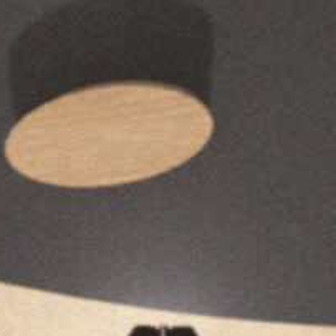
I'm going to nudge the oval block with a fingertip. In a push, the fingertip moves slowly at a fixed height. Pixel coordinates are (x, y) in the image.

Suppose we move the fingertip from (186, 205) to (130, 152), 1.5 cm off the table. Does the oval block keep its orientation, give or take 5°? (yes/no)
yes
